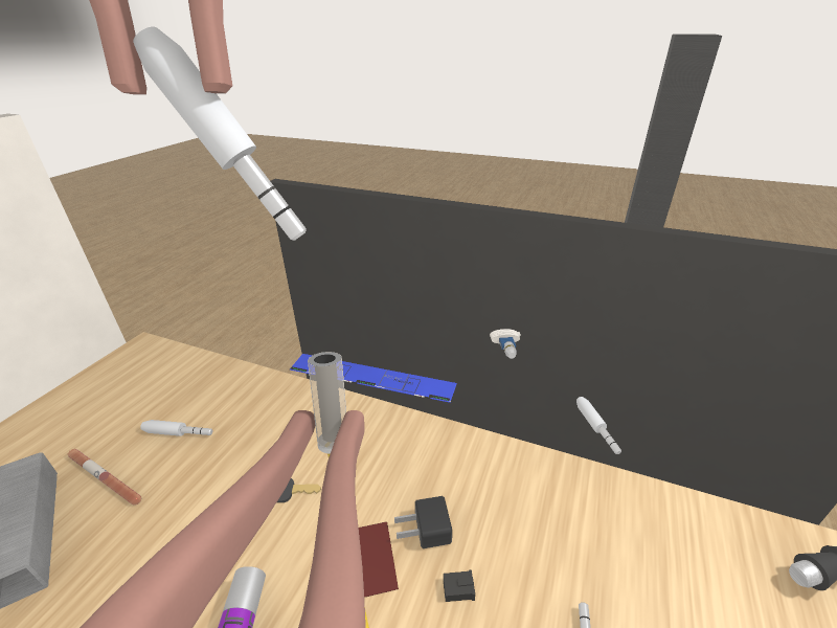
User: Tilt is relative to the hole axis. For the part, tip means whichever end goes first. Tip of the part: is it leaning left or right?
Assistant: Right.
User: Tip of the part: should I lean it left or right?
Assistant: Left.
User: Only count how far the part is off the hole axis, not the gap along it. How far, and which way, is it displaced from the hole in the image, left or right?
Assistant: 3.6 mm left
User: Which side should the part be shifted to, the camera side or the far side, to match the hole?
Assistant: The camera side, 20.5 mm.
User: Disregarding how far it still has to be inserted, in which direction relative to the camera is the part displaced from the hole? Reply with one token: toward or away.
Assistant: away
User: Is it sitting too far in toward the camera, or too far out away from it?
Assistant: Too far out away from it
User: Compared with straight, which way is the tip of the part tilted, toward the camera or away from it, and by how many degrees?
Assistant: Toward the camera, 10°
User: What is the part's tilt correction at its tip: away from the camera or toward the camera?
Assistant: The tip needs 10° away from the camera.
